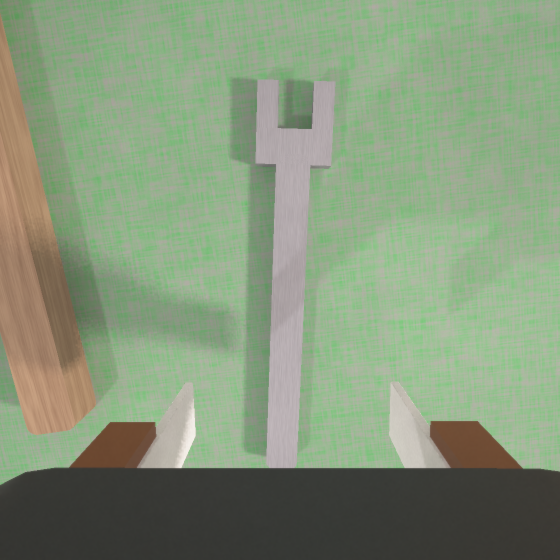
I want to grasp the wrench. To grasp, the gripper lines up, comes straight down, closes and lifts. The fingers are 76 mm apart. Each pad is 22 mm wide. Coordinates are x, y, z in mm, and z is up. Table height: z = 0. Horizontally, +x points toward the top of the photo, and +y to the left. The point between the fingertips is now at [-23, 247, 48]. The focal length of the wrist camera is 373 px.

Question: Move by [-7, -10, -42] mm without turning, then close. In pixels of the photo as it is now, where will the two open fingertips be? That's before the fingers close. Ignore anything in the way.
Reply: [235, 382] and [387, 381]

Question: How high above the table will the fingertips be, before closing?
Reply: 6 mm

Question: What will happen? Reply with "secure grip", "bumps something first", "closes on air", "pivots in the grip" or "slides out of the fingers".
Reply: secure grip

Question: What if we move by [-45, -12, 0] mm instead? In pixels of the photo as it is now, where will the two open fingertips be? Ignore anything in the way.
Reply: [228, 512] and [415, 513]

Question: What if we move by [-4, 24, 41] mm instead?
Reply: [76, 492] and [342, 493]

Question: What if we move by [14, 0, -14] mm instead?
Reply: [202, 361] and [381, 360]

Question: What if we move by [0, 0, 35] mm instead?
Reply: [166, 464] and [420, 464]
